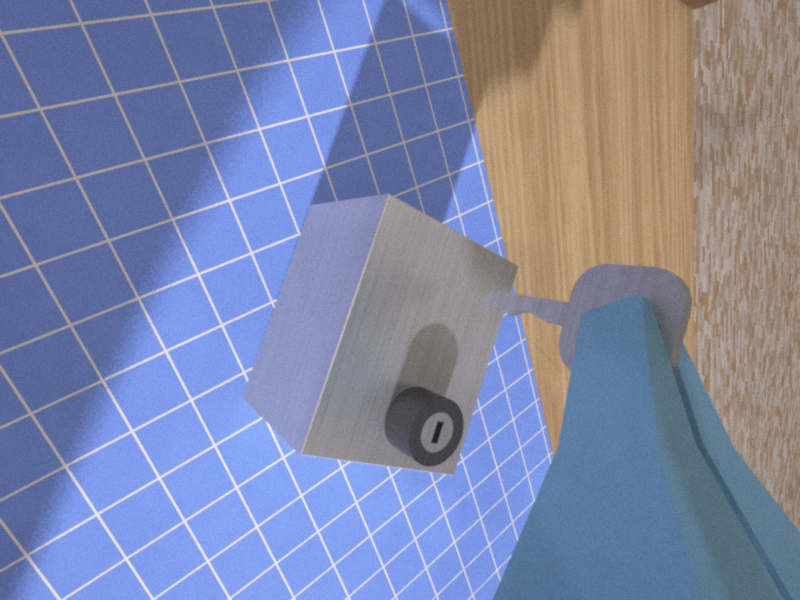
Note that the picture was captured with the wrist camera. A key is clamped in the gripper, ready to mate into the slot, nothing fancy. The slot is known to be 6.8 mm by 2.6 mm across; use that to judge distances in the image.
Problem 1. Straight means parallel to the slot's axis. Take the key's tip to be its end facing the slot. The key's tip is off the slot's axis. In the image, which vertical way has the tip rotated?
Up
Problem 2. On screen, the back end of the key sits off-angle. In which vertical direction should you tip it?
Up
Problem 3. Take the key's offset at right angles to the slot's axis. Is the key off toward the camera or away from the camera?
away from the camera
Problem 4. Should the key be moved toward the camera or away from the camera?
toward the camera
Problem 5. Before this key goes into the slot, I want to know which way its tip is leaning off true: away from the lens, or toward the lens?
Away from the lens
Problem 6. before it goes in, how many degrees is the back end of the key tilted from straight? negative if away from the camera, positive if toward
+2°
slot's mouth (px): (437, 432)
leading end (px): (485, 299)
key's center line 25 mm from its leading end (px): (549, 311)
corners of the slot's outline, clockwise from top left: (437, 420), (443, 422), (437, 443), (430, 442)
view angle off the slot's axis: 44°
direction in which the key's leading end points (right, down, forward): [-0.53, -0.13, 0.84]
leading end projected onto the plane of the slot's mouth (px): (482, 299)
